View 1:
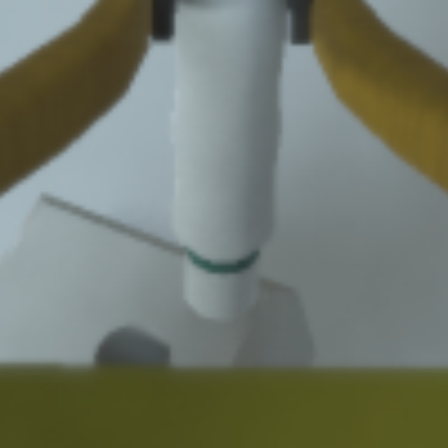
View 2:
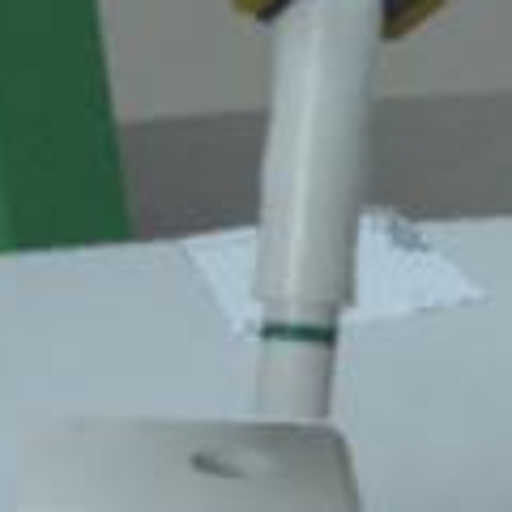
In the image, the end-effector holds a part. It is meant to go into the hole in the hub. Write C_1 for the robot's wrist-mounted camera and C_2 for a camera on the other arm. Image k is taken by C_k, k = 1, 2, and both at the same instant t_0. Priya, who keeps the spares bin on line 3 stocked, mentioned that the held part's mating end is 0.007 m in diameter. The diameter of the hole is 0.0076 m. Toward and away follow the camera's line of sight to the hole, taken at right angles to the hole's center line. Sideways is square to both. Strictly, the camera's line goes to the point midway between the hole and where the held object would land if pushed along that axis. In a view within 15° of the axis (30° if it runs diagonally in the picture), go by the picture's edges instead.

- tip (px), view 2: (291, 417)
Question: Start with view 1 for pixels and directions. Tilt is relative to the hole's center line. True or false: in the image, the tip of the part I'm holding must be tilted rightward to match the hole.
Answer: True
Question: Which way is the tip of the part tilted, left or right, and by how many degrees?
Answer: Left, 15 degrees
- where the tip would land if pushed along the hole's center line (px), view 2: (290, 432)
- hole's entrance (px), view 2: (233, 462)
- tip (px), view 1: (221, 294)
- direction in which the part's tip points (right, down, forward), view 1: [-0.05, 0.81, 0.59]
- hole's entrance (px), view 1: (132, 359)
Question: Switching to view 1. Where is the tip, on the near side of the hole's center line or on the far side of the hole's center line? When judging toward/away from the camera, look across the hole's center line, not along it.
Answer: far side
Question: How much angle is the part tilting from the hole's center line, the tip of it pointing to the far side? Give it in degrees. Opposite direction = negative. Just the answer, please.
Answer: -9
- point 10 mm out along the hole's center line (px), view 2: (238, 350)
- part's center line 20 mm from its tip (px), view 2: (312, 199)
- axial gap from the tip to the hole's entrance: 1 mm
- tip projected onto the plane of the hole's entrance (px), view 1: (223, 301)
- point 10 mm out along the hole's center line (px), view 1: (108, 311)
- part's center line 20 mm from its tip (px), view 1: (226, 146)
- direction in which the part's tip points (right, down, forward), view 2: [-0.10, 0.99, 0.08]
